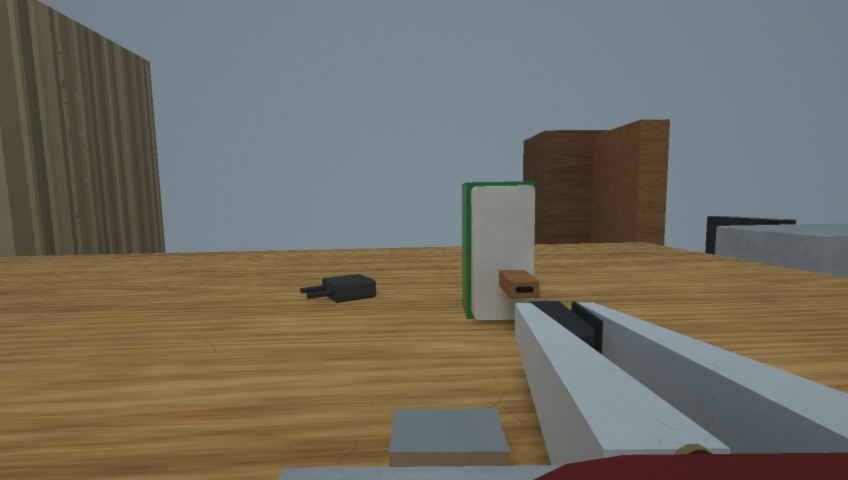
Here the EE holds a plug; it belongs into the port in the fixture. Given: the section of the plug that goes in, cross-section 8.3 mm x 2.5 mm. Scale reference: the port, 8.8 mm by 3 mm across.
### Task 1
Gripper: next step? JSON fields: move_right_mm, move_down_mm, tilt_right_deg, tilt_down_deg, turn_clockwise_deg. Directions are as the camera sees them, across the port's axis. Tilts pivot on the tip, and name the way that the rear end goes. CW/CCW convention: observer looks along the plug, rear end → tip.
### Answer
{"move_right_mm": 0.1, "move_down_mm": 0.0, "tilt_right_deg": 0, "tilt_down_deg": 0, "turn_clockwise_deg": 0}

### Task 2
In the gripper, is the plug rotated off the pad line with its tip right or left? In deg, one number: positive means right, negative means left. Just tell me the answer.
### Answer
+0.2
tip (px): [539, 302]
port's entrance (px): [524, 289]
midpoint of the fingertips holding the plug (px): [552, 317]
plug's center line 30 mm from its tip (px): [562, 324]
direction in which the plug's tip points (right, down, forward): [0.01, -0.10, 0.99]
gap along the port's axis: 25.0 mm
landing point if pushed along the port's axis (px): [524, 289]
